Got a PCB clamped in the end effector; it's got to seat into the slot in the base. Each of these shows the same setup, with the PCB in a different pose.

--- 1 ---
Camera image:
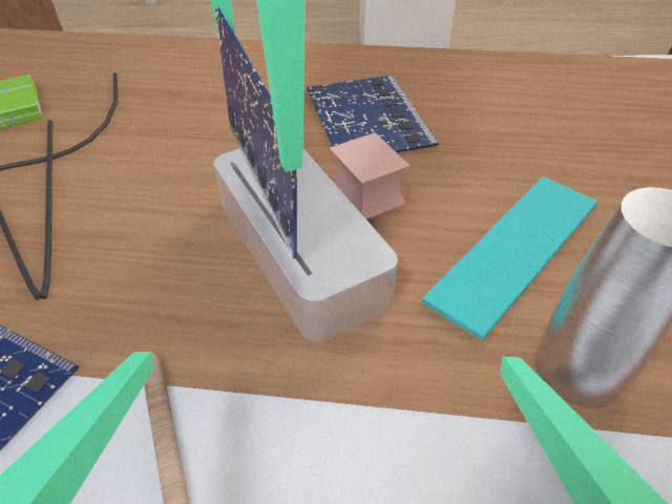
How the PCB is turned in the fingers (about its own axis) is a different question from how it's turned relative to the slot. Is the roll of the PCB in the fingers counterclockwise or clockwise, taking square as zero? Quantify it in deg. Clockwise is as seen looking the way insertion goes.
Counterclockwise, 3.2°
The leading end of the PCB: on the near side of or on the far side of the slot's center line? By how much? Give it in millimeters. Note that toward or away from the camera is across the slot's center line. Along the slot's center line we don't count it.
Far side, 5.2 mm
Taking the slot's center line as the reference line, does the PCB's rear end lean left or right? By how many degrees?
Right, 2.6°
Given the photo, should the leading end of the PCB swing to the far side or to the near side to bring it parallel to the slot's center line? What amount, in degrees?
Near side, 6.4°
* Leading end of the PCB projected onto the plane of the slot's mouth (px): (262, 205)
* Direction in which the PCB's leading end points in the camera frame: [-0.06, 0.61, 0.79]

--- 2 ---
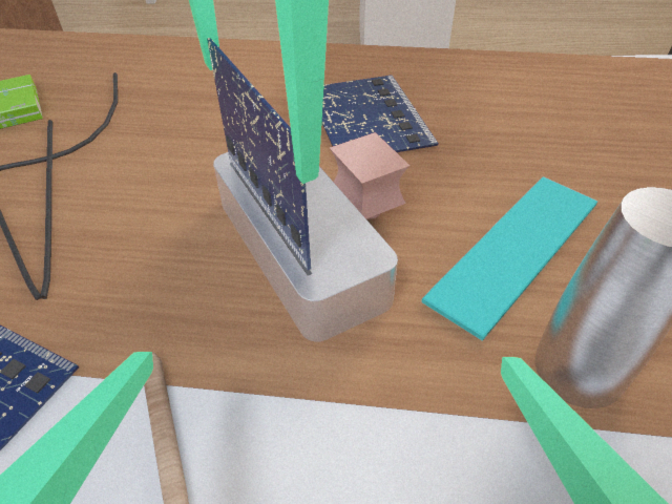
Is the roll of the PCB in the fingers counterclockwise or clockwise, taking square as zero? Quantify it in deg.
0.0°
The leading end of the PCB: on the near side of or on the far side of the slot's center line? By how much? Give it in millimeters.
0.0 mm
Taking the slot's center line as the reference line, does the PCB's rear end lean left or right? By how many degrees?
0.0°
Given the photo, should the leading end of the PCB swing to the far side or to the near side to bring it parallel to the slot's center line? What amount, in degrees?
0.0°
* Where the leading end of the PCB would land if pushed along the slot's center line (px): (266, 212)
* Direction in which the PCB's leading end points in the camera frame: [0.01, 0.69, 0.72]

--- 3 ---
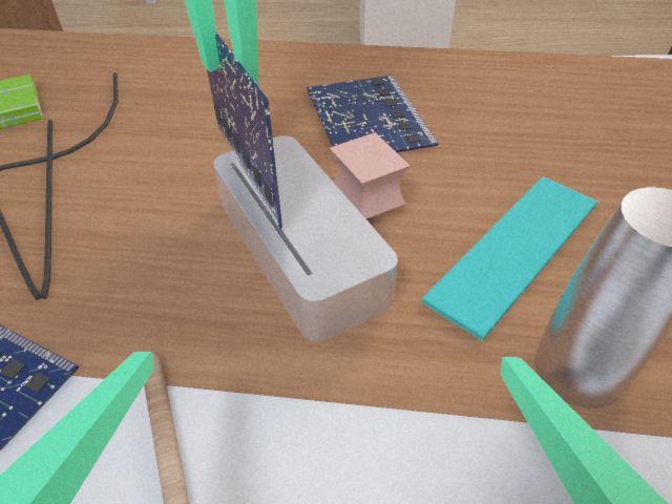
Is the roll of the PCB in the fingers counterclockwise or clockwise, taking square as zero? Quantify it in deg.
Clockwise, 17.6°
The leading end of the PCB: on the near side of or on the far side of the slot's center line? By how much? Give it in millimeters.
Far side, 24.4 mm
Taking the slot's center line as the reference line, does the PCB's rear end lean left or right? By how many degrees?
0.0°
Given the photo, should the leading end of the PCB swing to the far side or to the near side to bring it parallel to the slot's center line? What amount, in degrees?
0.0°
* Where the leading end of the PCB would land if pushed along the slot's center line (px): (248, 181)
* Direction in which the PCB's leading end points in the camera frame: [0.01, 0.69, 0.72]

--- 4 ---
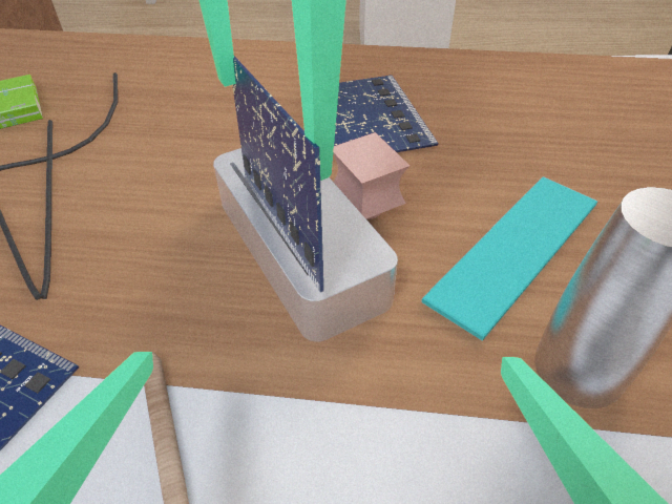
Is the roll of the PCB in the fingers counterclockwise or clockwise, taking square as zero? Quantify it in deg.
Clockwise, 5.8°
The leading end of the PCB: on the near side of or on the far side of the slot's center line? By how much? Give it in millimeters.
Near side, 16.1 mm
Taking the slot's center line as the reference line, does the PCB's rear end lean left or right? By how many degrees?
Right, 1.0°
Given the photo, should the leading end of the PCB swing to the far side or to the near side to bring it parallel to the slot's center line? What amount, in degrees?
Far side, 5.4°
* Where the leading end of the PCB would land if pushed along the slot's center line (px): (280, 235)
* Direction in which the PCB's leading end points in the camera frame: [0.01, 0.75, 0.66]

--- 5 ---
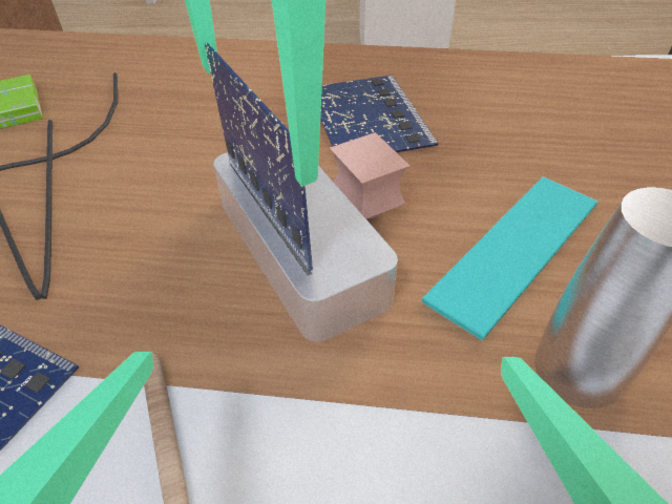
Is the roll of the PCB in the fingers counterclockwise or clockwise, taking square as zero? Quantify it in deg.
0.0°
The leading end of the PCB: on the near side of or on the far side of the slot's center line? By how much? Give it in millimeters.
Far side, 0.1 mm
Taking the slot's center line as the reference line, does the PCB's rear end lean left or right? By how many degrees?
Left, 1.2°
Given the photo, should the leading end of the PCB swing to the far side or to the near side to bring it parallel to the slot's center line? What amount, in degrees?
Far side, 0.4°
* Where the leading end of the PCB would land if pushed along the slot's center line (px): (267, 212)
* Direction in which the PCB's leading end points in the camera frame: [0.03, 0.69, 0.72]

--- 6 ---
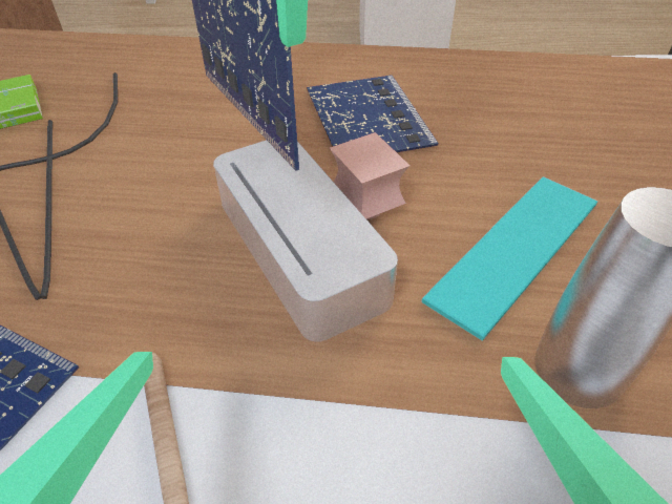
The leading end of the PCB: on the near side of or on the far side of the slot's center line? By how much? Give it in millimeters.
Far side, 8.2 mm
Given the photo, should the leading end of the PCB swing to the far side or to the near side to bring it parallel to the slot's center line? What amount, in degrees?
Far side, 1.9°
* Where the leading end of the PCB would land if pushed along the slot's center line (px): (259, 201)
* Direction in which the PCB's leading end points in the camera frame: [0.01, 0.71, 0.70]

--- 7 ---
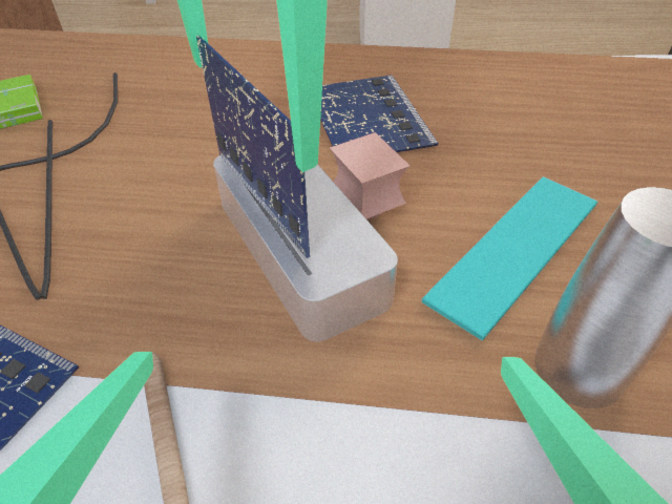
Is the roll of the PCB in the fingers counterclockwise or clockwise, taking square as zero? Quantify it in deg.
0.0°
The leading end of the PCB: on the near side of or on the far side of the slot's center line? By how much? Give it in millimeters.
Far side, 6.7 mm
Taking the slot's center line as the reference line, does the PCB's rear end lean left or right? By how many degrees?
Right, 0.1°
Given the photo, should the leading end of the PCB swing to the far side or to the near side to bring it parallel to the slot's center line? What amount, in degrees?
0.0°
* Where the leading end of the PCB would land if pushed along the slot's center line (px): (260, 203)
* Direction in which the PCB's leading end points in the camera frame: [0.01, 0.69, 0.72]

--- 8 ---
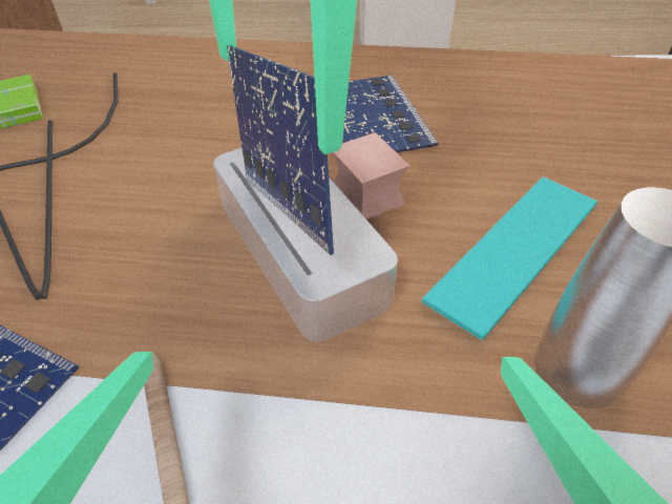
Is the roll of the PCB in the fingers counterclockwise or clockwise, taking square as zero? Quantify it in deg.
Clockwise, 0.4°
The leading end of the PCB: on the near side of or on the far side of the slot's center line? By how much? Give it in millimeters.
Near side, 14.7 mm
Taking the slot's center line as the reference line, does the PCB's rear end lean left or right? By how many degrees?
Left, 0.1°
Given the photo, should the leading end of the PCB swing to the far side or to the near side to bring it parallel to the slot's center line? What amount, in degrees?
Far side, 16.4°
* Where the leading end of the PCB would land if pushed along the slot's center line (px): (286, 232)
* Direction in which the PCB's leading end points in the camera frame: [0.06, 0.86, 0.50]
